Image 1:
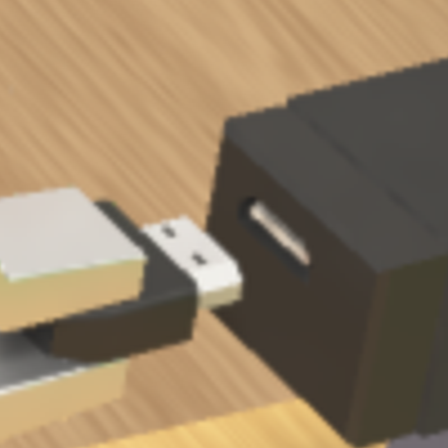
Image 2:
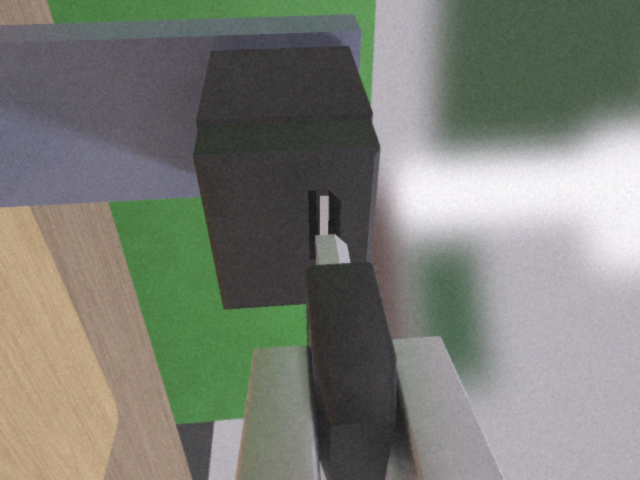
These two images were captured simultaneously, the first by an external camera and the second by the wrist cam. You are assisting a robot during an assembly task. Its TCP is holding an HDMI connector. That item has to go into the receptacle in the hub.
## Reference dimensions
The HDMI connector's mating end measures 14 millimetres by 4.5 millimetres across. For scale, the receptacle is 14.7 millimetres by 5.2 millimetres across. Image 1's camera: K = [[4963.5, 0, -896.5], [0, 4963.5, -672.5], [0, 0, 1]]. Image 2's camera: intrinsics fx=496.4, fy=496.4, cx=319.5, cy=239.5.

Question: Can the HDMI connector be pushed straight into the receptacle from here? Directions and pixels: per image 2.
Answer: Yes. It's lined up and straight, so slide it straight in.
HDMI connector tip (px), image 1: (208, 253)
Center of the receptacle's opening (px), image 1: (274, 235)
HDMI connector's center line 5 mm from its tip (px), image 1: (176, 261)
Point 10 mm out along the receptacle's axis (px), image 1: (209, 252)
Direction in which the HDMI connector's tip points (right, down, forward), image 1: [0.90, -0.14, 0.41]
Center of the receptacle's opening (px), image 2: (324, 226)
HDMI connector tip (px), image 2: (330, 268)
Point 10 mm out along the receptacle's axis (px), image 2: (330, 268)
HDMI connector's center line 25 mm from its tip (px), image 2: (354, 424)
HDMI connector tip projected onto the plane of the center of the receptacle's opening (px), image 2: (324, 226)
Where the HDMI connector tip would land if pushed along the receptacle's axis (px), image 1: (274, 235)
